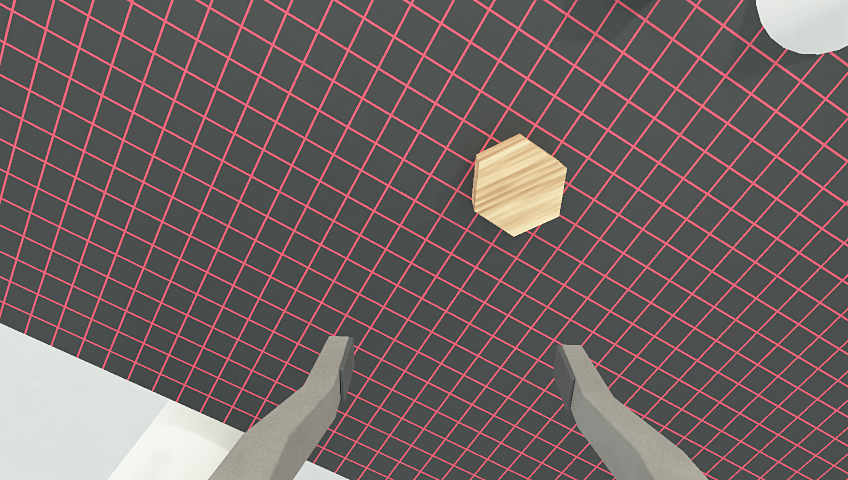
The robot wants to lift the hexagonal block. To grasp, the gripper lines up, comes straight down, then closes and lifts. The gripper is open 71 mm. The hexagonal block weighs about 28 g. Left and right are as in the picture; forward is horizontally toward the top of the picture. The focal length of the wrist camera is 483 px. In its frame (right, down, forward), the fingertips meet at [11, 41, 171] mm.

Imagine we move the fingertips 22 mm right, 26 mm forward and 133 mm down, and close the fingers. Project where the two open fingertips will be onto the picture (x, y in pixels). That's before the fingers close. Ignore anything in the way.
[424, 186] and [545, 190]

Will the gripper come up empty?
Yes
